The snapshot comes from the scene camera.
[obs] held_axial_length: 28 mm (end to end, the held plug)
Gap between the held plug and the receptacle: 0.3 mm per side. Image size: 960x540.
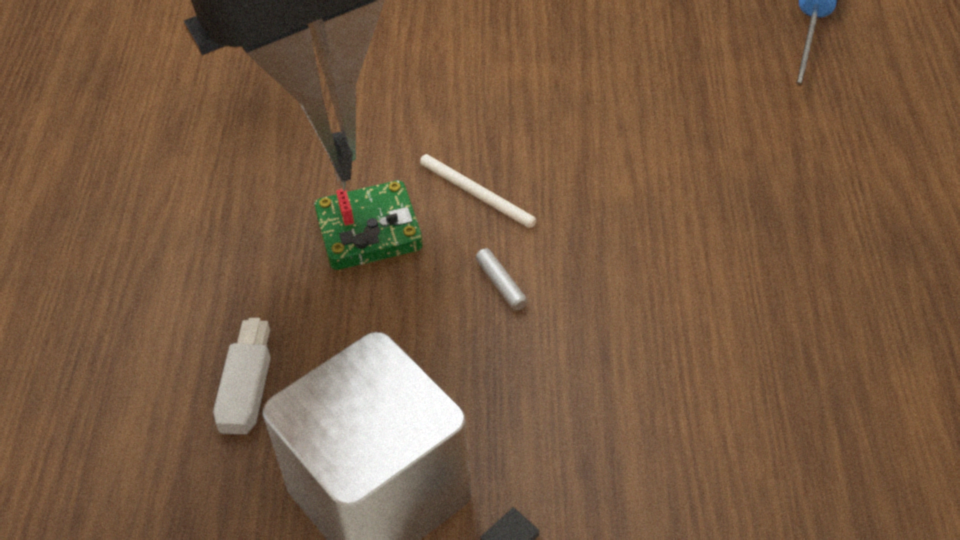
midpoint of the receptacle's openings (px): (343, 200)
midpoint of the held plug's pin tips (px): (339, 182)
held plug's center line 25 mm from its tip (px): (341, 147)
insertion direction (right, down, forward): [0.04, 0.65, 0.76]
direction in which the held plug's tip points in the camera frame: [-0.13, 0.62, 0.78]
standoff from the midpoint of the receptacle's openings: 7.6 mm
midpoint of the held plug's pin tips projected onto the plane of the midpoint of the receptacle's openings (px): (341, 193)
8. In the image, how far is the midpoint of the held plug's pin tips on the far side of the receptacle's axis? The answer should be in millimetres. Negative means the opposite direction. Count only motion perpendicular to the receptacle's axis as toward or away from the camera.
+4.7
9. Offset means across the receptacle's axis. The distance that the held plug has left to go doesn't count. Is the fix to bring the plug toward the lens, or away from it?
Toward the lens, 4.7 mm.
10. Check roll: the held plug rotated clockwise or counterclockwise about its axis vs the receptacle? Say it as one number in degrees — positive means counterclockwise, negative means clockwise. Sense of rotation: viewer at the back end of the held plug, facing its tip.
+11
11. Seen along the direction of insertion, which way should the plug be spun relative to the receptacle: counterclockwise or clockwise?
It should be spun clockwise.
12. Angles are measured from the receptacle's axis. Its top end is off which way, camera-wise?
Toward the camera.
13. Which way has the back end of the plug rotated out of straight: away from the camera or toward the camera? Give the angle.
Toward the camera, 4°
